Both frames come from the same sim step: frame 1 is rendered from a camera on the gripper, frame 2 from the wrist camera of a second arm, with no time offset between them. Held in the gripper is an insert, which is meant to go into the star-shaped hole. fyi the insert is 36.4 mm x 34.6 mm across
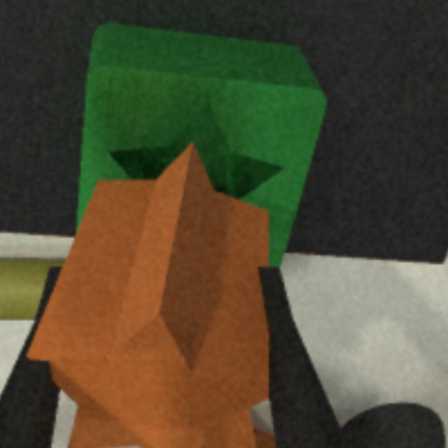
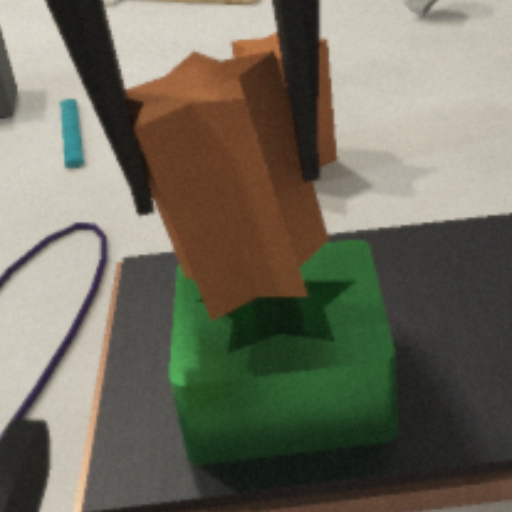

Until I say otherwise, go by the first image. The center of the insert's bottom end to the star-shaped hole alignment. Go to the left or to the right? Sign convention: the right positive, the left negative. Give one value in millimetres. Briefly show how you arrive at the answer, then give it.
Leading end at (179, 218), star-shaped hole at (193, 184)
Gap along the axis ≈ 11.6 mm
Pushed straight in, it lands at (176, 188)
Its miss has a component of 17.0 px to the left
Scale that way ≈ 4.37 px/mm
Offset = 17.0 / 4.37 = 3.9 mm
Answer: +3.9
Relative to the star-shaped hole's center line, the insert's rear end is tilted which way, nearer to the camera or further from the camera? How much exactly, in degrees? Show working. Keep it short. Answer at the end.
Leading end at (179, 218)
30 mm back along its center line: (160, 316)
If it were straight, that would be at (188, 319)
The difference has a component of 4.2 px nearer to the camera
At about 4.09 px/mm, that's 4.2 / 4.09 = 1.0 mm
Its rear end leans asin(1.0 / 30) = 2° that way, so its leading end points further from the camera
Answer: 2 degrees nearer
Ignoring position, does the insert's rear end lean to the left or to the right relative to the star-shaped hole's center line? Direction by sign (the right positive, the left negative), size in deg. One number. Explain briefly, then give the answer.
Leading end at (179, 218)
30 mm back along its center line: (160, 316)
If it were straight, that would be at (188, 319)
The difference has a component of 27.4 px to the left
At about 5.67 px/mm, that's 27.4 / 5.67 = 4.8 mm
Its rear end leans asin(4.8 / 30) = 9° that way, so its leading end points to the right
Answer: -9
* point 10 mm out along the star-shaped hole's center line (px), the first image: (196, 209)
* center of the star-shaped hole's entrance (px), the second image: (277, 305)
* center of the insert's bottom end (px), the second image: (257, 271)
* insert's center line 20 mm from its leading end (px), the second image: (232, 200)
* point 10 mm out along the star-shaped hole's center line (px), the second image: (273, 271)
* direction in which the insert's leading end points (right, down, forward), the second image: [0.23, 0.79, 0.57]
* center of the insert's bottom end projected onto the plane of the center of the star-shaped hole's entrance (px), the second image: (263, 310)
